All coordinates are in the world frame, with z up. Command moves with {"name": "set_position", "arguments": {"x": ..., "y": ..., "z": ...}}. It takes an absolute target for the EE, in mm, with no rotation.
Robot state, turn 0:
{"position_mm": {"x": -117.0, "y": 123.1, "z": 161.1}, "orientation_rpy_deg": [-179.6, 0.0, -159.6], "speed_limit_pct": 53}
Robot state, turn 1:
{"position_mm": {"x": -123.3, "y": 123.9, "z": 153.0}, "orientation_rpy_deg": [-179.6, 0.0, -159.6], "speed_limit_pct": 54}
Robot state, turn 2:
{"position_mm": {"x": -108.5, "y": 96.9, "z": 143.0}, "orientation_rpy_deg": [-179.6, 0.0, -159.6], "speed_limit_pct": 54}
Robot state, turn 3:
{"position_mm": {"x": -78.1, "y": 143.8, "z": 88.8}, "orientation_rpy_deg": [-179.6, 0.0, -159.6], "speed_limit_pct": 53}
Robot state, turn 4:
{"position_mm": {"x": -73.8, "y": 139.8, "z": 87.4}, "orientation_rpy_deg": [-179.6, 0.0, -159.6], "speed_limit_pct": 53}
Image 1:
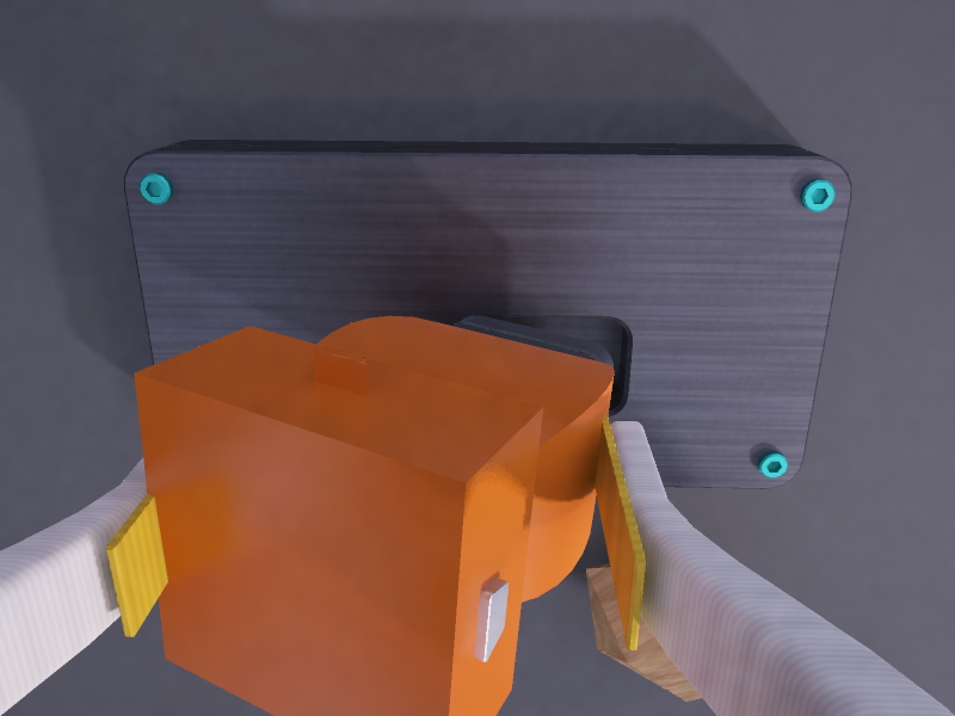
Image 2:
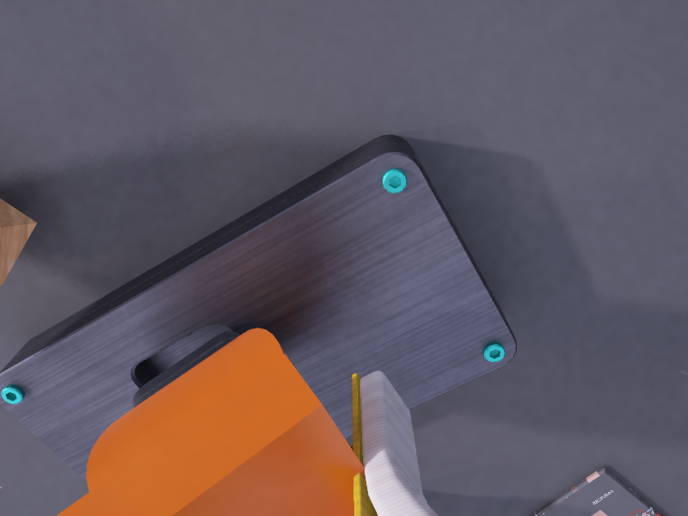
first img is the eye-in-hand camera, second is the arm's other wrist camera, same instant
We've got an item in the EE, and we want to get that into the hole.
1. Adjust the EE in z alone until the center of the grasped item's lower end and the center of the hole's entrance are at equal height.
{"name": "set_position", "arguments": {"x": -73.8, "y": 139.8, "z": 82.1}}

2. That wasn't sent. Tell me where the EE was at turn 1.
{"x": -123.3, "y": 123.9, "z": 153.0}

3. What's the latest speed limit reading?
53%
